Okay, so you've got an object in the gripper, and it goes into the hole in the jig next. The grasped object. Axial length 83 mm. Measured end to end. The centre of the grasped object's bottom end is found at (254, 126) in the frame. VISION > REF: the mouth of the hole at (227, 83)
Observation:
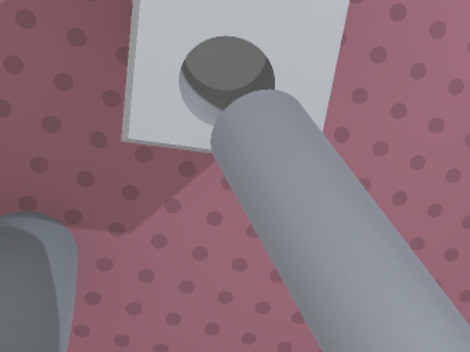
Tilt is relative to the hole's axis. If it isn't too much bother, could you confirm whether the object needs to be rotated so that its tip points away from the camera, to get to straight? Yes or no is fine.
Yes
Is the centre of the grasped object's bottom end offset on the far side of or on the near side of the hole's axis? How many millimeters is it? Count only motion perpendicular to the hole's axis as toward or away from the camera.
0.3 mm to the near side
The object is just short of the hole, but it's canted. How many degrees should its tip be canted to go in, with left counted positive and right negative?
-15.8°
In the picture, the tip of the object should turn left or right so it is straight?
right
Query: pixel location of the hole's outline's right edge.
(274, 79)
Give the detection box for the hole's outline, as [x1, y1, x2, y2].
[178, 36, 275, 128]
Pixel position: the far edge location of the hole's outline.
(232, 128)
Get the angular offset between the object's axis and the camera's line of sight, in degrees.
38.5
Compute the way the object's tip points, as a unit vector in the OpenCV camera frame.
[-0.43, -0.61, 0.67]
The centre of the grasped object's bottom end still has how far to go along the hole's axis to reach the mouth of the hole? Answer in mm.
22.8 mm
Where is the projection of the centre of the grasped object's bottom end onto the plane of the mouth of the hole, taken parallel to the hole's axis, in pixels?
(247, 79)
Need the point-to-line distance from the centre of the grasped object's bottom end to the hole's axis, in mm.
3.4
